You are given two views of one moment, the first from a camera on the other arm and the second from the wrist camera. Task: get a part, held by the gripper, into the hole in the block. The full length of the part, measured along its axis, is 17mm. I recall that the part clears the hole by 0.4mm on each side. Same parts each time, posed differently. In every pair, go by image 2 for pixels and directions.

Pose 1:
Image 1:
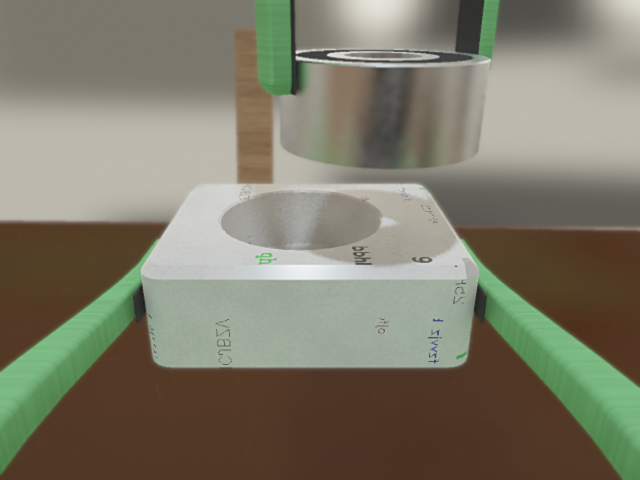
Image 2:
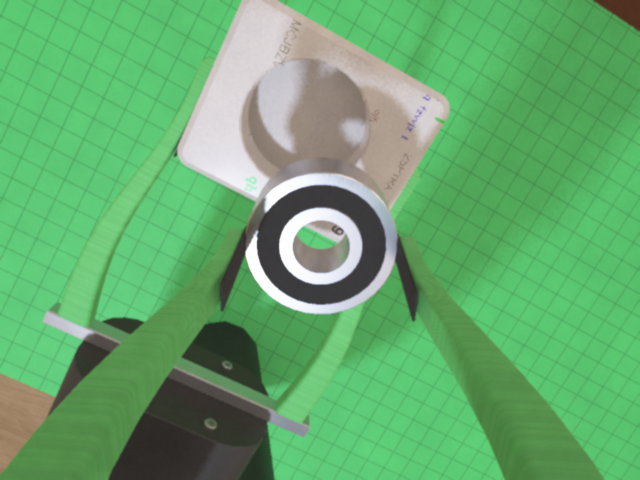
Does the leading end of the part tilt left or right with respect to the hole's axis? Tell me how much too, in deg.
1° left
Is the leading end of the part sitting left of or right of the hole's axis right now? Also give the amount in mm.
5.6 mm right
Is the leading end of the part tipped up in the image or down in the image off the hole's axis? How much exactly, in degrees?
0°
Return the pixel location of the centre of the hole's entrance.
(305, 127)
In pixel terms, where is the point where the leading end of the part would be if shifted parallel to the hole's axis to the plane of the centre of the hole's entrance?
(321, 200)

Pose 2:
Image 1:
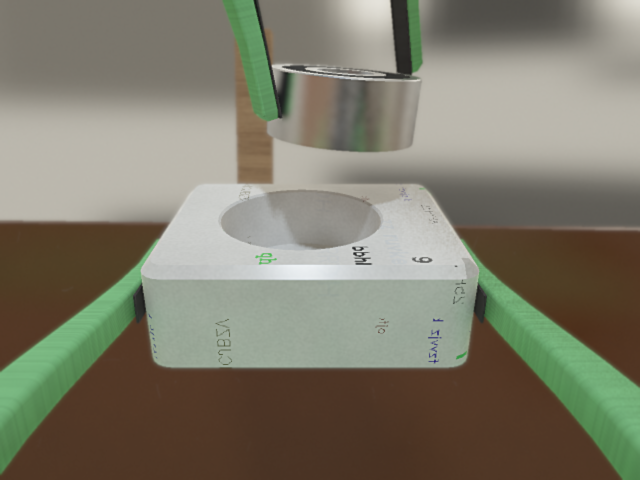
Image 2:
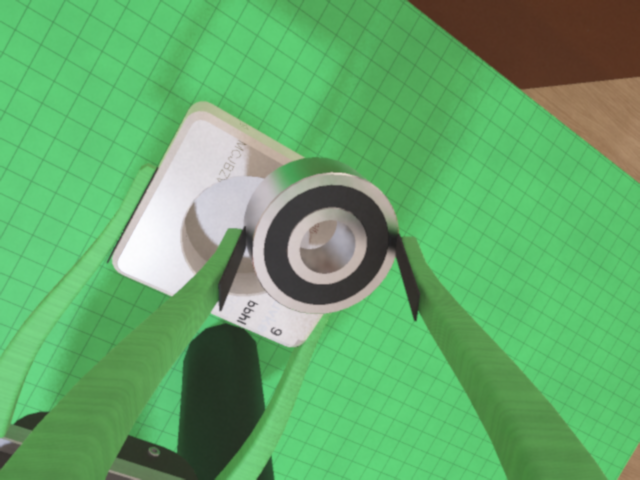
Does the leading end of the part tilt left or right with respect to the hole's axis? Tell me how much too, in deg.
4° left
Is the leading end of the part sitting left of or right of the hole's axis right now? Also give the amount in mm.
20.5 mm right
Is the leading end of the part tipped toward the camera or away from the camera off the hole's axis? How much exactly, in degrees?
2° toward
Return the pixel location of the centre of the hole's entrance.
(247, 238)
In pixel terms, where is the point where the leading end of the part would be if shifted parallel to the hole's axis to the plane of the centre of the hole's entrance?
(303, 206)
